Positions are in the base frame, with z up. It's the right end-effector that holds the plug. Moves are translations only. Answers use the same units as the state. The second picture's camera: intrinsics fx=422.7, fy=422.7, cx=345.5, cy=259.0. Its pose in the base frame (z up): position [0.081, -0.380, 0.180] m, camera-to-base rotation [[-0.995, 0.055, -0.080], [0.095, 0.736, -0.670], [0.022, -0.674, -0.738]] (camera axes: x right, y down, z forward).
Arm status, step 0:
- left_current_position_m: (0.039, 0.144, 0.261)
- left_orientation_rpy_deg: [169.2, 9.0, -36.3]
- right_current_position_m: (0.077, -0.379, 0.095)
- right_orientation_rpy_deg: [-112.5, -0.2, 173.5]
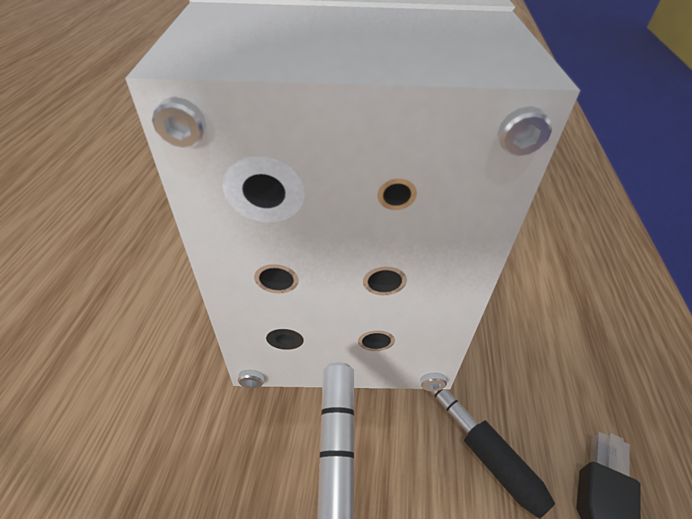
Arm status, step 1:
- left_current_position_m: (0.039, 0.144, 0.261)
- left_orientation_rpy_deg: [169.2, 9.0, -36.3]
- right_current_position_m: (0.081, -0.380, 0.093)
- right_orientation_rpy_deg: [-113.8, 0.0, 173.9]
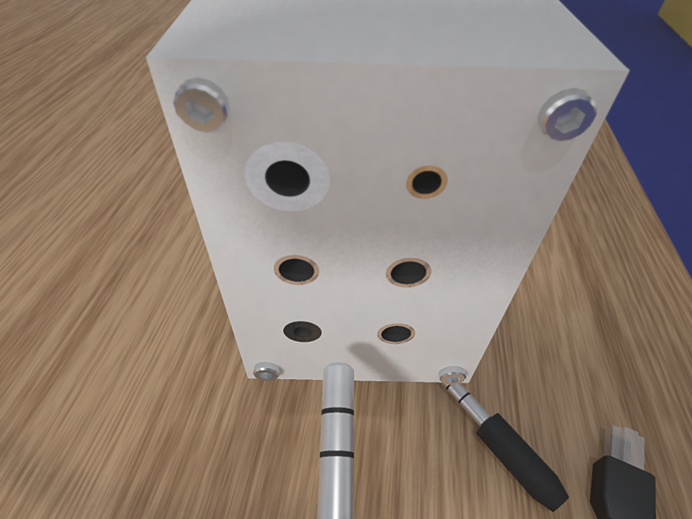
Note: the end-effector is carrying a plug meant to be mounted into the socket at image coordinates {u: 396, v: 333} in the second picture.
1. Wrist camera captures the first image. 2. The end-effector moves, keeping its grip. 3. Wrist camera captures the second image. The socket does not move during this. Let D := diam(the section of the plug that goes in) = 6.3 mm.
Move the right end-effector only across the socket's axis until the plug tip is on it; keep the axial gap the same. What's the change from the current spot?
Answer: (-0.012, 0.001, 0.000)

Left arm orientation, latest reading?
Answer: [169.2, 9.0, -36.3]

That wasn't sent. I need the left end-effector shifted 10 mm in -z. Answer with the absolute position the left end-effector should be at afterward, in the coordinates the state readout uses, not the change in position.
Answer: (0.039, 0.144, 0.251)
